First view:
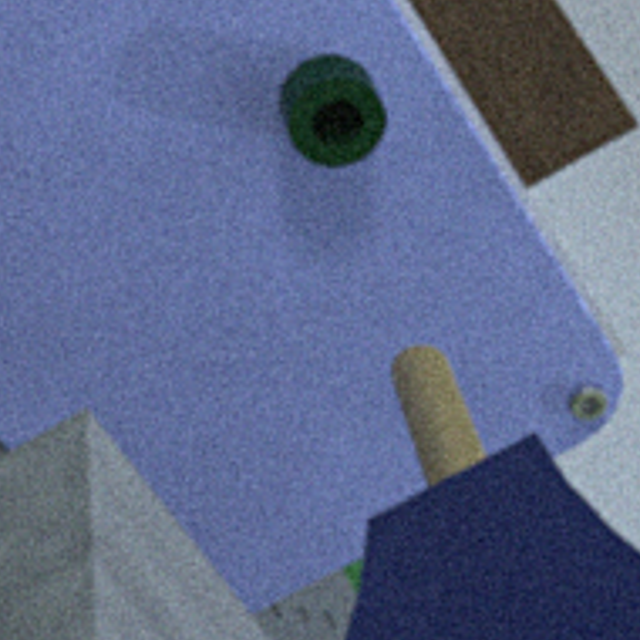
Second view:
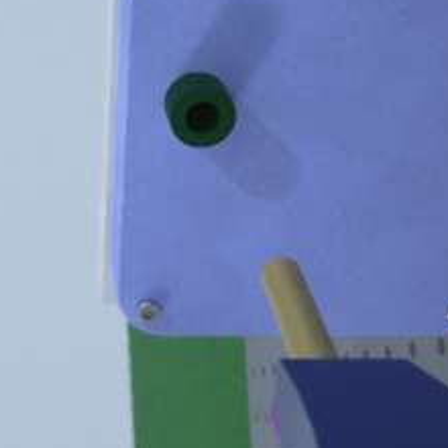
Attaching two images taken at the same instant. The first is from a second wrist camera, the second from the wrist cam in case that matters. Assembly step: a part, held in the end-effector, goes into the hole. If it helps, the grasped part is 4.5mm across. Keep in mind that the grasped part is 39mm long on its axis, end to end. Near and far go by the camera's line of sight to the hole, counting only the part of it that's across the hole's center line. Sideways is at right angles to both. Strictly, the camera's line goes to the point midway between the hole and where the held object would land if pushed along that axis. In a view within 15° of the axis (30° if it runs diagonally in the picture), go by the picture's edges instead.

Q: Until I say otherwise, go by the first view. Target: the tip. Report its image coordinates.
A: (419, 368)
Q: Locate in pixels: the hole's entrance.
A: (337, 123)
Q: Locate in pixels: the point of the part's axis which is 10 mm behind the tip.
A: (446, 444)
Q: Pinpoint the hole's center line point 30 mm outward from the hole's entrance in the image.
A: (399, 273)
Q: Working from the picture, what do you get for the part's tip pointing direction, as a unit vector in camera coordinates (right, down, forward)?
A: [0.03, -0.34, 0.94]
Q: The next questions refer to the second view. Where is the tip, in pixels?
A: (280, 272)
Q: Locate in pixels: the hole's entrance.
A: (203, 117)
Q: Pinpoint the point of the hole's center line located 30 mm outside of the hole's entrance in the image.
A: (244, 213)
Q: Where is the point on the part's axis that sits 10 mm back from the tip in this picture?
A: (302, 328)
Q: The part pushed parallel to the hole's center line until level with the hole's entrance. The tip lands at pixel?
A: (211, 119)
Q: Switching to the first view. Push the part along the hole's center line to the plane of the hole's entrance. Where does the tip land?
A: (324, 128)
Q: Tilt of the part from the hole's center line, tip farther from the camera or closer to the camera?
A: Farther
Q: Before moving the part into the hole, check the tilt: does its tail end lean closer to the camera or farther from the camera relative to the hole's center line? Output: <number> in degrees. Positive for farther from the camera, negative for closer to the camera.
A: -3
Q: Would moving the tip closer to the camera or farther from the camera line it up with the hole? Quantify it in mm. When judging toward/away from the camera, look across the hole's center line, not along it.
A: 0.0 mm
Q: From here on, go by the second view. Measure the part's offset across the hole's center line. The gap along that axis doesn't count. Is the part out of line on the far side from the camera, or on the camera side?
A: On the far side from the camera, 0.8 mm.
